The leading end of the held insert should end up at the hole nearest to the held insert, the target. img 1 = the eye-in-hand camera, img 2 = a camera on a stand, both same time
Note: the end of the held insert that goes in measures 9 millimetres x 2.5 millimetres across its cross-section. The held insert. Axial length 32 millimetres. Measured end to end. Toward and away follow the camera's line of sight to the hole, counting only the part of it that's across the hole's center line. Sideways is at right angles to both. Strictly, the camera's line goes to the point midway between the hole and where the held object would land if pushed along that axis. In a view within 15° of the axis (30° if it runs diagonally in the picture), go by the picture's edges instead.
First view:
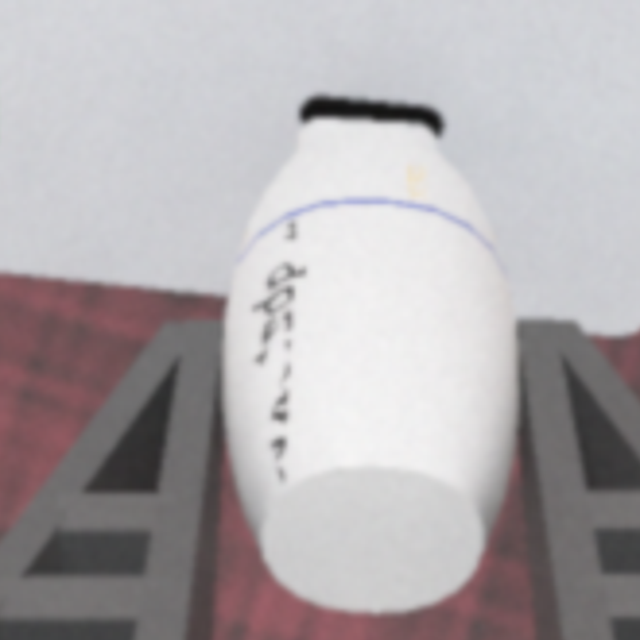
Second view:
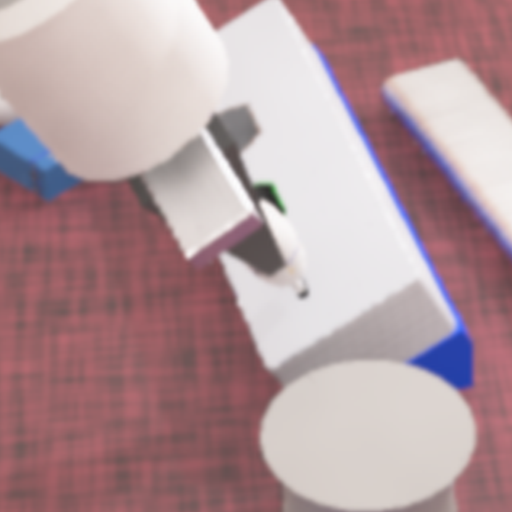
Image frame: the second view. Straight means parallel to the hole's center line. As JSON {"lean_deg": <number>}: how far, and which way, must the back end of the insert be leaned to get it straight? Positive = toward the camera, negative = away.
{"lean_deg": -4}
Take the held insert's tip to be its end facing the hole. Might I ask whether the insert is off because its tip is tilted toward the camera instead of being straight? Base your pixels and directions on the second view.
No
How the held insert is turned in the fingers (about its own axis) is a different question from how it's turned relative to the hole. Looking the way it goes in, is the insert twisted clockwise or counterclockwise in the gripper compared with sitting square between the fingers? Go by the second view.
It's twisted clockwise in the gripper.
